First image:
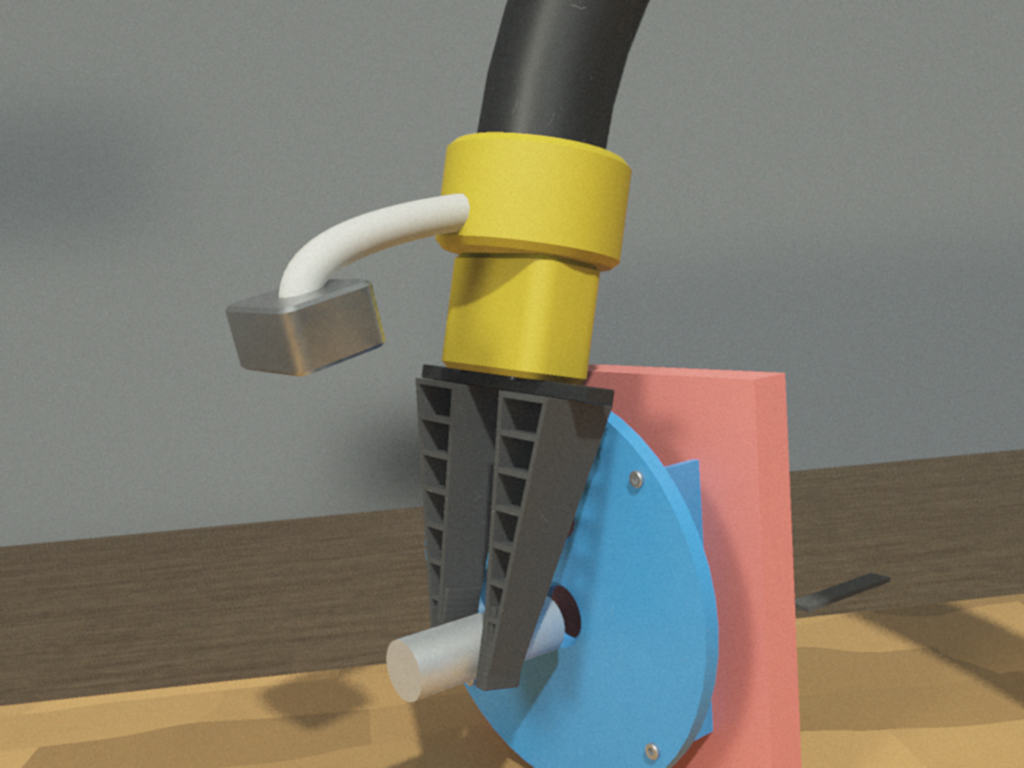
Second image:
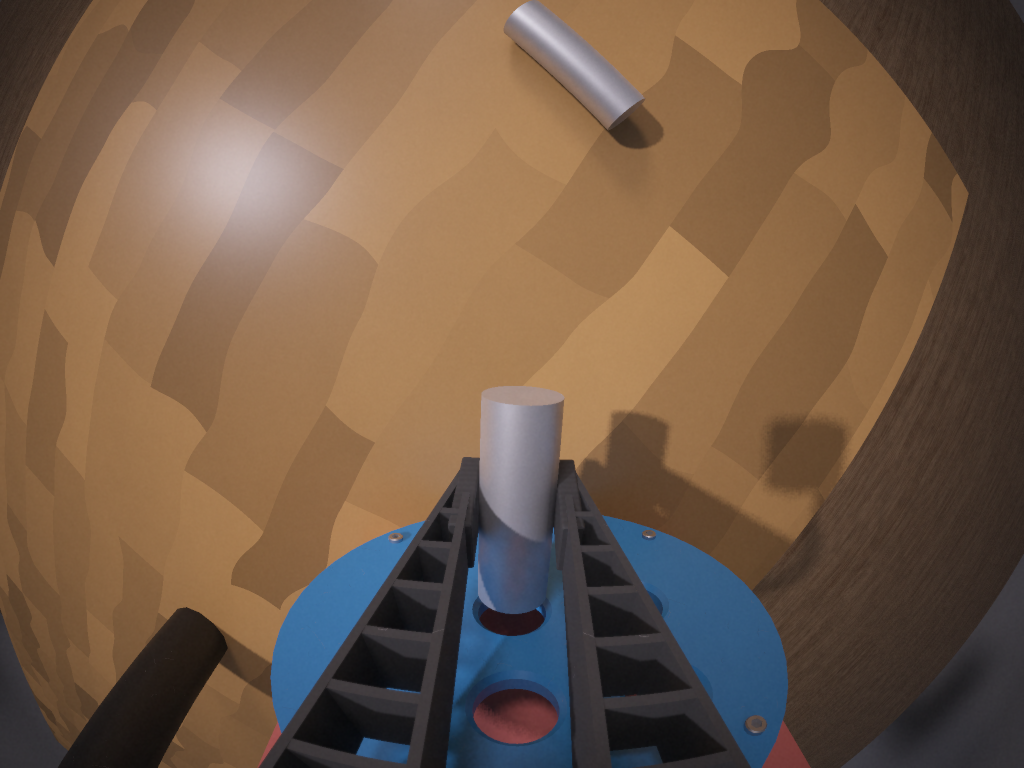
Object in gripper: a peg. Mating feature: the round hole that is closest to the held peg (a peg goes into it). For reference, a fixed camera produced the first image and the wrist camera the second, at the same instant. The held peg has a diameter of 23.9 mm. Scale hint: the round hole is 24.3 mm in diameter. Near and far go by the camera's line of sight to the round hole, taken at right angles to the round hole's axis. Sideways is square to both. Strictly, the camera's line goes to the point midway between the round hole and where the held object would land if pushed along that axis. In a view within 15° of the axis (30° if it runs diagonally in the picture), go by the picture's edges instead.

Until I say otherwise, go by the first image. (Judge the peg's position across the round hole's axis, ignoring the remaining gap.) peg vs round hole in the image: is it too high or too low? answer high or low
low
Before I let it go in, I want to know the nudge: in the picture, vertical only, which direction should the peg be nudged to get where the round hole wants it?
Up
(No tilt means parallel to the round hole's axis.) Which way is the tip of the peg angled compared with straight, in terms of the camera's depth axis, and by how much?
Toward the camera, 2°
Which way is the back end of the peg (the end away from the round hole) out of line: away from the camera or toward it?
Away from the camera
